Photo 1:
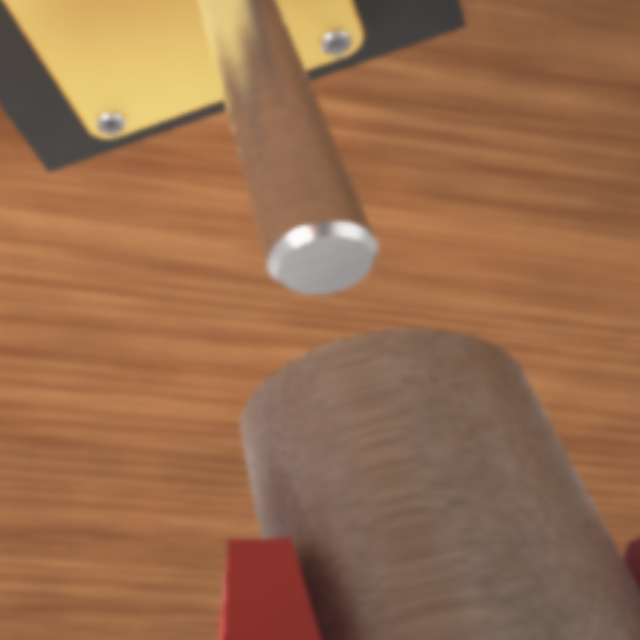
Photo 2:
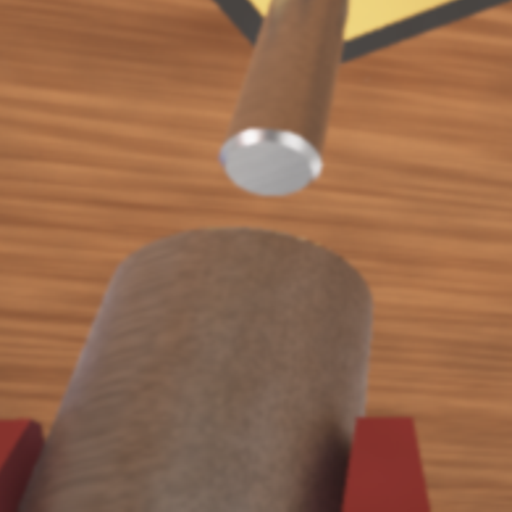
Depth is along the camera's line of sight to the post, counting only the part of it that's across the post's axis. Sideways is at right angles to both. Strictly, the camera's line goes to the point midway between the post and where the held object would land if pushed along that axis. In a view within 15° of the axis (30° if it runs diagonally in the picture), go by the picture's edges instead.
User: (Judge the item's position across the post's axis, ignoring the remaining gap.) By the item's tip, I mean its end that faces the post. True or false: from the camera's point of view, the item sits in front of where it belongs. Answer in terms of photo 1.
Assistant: False

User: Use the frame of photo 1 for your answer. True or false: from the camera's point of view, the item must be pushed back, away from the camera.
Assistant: False

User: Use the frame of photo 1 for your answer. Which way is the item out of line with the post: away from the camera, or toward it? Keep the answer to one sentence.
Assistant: It is out of line away from the camera.
